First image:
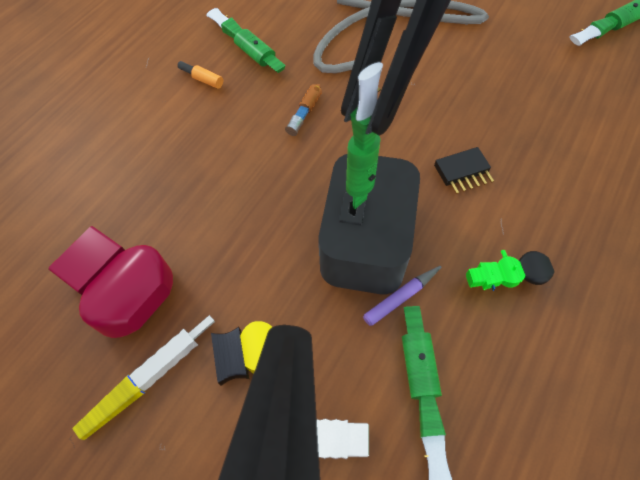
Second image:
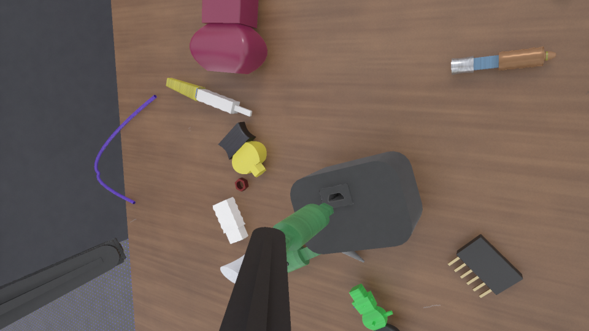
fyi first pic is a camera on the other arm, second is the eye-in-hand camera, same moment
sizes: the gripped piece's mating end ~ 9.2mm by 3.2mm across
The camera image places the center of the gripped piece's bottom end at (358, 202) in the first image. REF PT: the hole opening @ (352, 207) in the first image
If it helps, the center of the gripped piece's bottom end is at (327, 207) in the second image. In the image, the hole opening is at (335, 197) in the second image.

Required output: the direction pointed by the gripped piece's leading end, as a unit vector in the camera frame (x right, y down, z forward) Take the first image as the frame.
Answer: [0.02, 0.46, 0.89]
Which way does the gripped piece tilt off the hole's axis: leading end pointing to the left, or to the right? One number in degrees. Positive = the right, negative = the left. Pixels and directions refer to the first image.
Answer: 0
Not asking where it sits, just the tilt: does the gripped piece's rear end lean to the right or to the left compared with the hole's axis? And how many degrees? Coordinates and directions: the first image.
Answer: 0 deg
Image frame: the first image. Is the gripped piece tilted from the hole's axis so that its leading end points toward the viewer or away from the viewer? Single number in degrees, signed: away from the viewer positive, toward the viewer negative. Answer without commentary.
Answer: 0
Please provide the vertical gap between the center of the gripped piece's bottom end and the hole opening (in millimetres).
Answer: 9 mm
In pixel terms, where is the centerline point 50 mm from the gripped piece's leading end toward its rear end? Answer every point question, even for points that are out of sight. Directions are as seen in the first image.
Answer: (364, 141)
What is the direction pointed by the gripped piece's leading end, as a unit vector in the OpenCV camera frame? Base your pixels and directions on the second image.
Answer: [0.47, -0.18, 0.87]
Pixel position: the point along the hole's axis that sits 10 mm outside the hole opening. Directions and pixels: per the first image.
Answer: (353, 197)
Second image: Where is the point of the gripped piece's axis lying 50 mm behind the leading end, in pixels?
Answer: (285, 237)
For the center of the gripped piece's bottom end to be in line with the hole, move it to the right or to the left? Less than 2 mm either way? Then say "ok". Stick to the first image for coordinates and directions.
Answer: Left
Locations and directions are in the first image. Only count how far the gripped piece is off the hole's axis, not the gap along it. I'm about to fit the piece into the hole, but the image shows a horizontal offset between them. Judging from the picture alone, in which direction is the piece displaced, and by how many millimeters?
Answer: Right, 3 mm.
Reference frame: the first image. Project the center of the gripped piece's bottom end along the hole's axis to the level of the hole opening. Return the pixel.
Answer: (357, 211)
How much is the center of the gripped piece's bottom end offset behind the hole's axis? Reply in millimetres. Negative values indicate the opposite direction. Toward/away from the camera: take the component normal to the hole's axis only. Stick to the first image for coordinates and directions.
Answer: -2
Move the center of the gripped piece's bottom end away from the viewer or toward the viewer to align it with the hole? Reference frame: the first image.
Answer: Away
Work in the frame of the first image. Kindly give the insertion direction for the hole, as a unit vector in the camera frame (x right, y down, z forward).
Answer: [0.02, 0.46, 0.89]
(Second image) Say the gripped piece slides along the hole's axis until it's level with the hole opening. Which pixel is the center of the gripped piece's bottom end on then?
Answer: (333, 202)
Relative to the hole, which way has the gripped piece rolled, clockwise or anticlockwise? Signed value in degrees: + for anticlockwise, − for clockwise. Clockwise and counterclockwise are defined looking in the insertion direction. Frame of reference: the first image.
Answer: -37
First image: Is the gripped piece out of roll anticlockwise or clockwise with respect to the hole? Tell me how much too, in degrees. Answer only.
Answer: Clockwise, 37 deg
